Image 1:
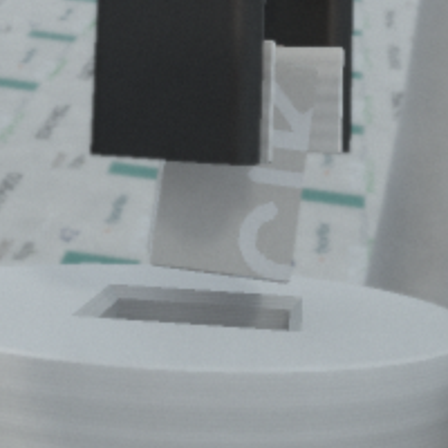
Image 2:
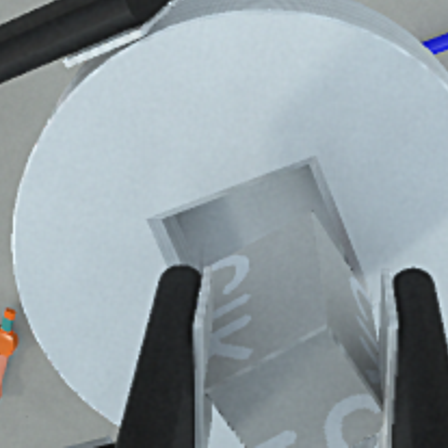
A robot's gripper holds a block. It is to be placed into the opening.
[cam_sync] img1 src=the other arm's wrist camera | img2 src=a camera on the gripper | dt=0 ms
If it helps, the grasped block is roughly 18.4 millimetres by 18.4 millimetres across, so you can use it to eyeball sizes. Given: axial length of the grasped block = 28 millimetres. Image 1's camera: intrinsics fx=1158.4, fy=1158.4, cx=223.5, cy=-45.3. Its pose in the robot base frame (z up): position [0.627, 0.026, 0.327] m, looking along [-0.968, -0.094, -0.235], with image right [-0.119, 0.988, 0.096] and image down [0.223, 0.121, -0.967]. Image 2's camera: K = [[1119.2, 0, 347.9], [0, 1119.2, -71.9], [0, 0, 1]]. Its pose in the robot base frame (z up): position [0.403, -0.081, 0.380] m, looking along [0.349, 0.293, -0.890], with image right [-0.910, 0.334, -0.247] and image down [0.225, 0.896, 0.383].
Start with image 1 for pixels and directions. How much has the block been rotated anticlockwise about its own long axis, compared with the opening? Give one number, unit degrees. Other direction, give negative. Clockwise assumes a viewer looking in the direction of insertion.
9

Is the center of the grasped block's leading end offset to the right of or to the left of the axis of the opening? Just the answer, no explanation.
Right

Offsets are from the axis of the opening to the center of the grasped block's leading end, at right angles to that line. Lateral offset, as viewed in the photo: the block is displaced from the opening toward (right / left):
Right

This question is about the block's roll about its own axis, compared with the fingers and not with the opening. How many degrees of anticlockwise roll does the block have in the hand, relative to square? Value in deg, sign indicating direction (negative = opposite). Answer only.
31

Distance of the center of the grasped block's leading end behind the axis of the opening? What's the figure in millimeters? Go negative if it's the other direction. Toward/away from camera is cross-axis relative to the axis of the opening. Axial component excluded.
3.4

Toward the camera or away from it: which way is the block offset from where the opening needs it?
Away

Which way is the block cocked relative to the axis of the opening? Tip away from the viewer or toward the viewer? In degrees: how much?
0°
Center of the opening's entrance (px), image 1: (196,305)
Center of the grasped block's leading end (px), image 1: (214,265)
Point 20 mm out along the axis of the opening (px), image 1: (205,153)
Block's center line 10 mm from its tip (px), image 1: (224,191)
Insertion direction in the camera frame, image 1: [-0.05, 0.99, -0.14]
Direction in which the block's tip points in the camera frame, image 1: [-0.14, 0.98, -0.13]
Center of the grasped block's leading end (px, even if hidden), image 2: (289,281)
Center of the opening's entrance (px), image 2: (263,263)
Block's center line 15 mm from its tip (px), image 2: (294,343)
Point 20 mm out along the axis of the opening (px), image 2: (263,334)
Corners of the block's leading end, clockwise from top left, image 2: (210,266), (310,212), (365,296), (268,349)
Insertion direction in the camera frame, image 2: [-0.07, -0.20, 0.98]
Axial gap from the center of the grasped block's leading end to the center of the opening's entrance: 5.0 mm
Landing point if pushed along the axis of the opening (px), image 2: (288,265)
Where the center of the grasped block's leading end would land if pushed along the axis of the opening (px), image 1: (212,302)
